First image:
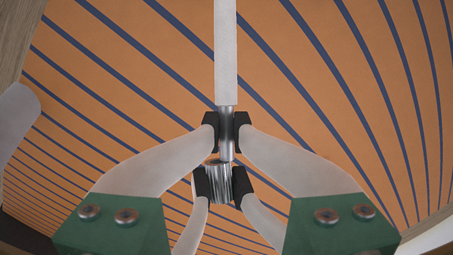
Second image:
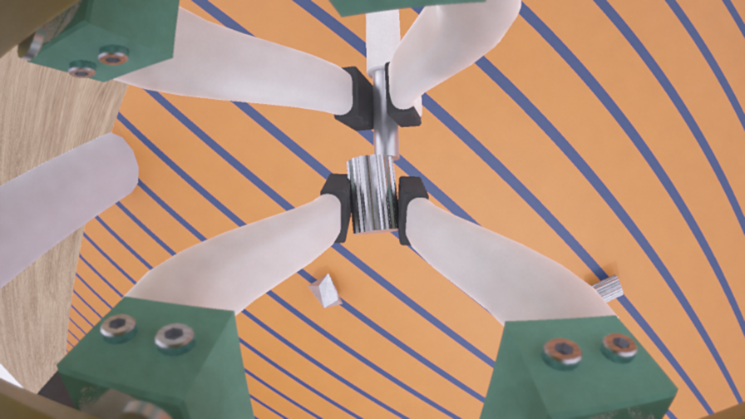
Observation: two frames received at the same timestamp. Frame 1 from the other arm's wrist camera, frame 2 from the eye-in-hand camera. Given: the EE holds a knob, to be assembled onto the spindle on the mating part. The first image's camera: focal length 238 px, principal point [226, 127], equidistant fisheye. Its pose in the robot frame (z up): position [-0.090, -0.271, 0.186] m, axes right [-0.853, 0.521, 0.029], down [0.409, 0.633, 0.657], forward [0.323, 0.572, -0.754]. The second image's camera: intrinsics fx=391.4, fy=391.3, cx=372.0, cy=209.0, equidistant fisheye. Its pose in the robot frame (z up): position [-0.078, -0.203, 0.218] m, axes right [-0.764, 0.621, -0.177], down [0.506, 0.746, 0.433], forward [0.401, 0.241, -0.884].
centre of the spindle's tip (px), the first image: [226, 159]
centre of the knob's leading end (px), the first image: [217, 161]
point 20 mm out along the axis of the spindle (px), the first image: [227, 190]
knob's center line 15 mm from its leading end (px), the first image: [220, 185]
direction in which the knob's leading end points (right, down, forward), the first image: [-0.10, -0.98, -0.17]
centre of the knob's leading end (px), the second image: [369, 160]
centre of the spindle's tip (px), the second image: [386, 158]
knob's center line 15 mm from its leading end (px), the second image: [374, 205]
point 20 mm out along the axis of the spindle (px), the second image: [388, 218]
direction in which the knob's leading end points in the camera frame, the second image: [-0.10, -0.99, 0.13]
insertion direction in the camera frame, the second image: [-0.02, -0.99, 0.11]
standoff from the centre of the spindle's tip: 0.0008 m
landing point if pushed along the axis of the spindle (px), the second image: [369, 158]
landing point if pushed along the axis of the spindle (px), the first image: [217, 160]

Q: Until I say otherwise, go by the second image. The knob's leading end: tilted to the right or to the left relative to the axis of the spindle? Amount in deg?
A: 4.8° left

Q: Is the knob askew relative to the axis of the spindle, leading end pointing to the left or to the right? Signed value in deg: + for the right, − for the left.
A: -4.8

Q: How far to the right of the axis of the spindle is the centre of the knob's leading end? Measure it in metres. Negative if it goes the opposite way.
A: -0.0057

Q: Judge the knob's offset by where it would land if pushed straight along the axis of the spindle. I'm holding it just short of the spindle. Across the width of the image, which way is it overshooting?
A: To the left.
